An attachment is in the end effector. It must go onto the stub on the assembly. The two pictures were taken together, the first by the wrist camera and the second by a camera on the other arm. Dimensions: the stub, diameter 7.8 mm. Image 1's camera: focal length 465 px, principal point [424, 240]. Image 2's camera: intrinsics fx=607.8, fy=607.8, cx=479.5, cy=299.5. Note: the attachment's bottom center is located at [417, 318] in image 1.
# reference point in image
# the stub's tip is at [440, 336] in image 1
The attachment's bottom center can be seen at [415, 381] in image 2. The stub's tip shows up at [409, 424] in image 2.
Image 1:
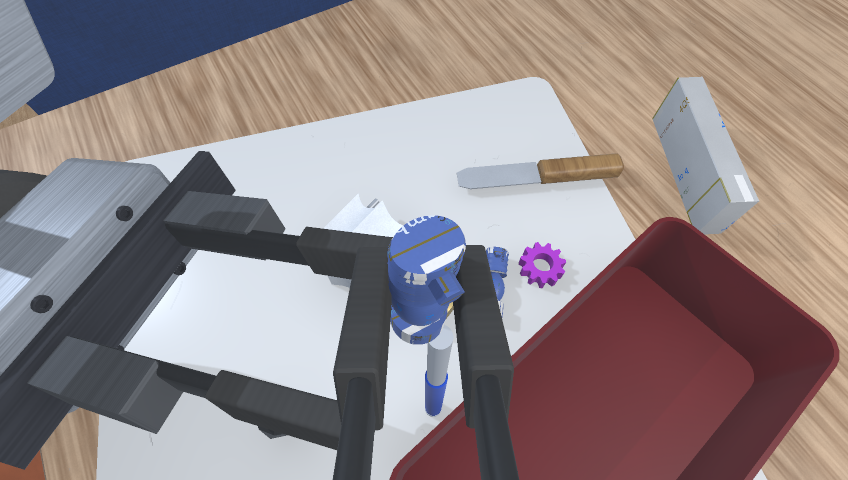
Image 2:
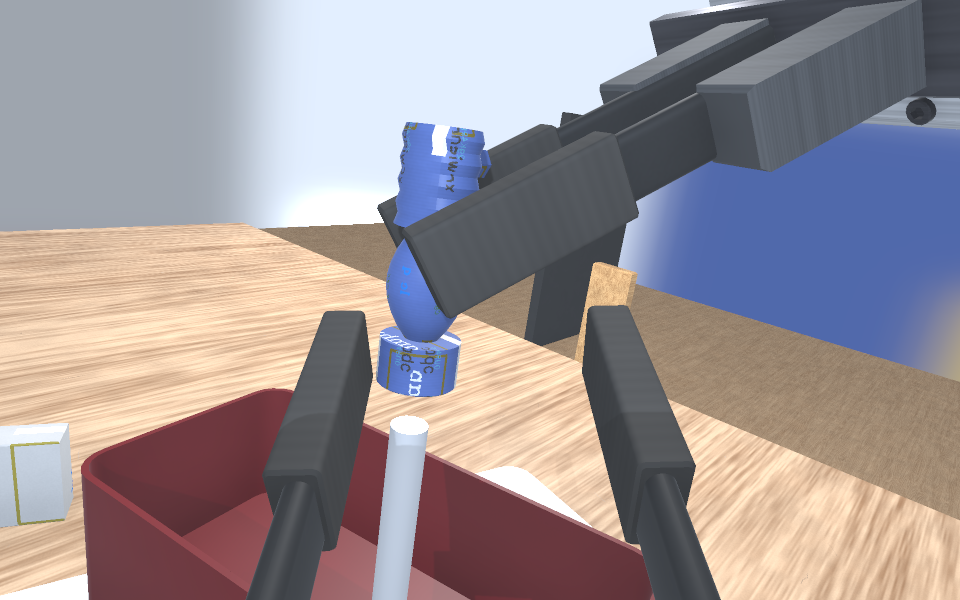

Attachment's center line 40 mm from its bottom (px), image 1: [425, 257]
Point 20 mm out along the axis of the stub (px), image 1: [442, 315]
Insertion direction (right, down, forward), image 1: [0.00, 0.46, 0.89]
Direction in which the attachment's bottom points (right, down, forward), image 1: [-0.05, 0.45, 0.89]
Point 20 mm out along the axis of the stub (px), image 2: [420, 333]
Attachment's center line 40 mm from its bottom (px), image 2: [440, 164]
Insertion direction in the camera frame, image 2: [-0.14, 0.95, 0.29]
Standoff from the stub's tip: 12.9 mm
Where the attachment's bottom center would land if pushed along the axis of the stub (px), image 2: [408, 442]
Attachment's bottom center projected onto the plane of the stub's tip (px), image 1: [418, 331]
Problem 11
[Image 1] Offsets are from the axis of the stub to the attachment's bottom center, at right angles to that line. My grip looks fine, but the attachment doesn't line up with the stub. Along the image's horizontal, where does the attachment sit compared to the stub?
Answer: To the left of it.
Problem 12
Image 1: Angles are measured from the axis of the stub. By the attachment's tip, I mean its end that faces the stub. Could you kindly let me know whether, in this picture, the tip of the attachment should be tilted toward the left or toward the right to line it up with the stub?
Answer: The tip should be tilted toward the right.
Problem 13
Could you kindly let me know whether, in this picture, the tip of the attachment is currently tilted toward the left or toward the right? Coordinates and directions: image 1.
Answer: The tip is tilted toward the left.
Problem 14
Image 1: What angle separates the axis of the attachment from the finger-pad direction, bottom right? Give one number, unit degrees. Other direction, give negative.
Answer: -3
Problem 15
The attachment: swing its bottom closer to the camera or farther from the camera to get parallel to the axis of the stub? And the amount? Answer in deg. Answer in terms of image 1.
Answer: Closer, 1°
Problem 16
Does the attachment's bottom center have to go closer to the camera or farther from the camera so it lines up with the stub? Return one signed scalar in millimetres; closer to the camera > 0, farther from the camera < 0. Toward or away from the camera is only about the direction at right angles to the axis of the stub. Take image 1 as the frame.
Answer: +1.4
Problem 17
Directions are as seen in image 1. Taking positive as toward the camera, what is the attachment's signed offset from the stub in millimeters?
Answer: -1.4 mm
